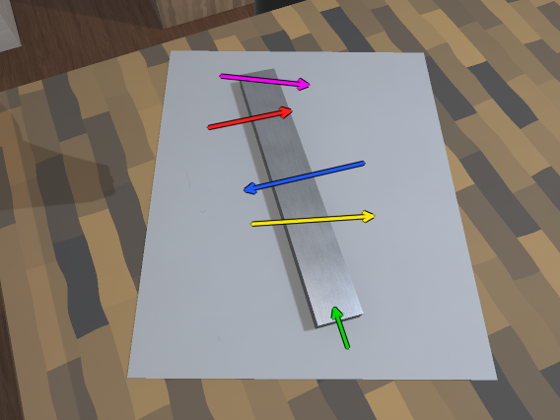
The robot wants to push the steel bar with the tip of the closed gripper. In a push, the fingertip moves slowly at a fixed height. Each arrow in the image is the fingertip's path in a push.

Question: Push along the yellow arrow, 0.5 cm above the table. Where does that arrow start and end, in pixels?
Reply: From (252, 223) to (372, 216)

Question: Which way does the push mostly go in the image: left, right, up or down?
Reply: right

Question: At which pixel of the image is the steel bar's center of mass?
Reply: (292, 181)

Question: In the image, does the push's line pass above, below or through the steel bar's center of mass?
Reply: Below it

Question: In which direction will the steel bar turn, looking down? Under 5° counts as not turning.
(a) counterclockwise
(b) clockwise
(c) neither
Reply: a
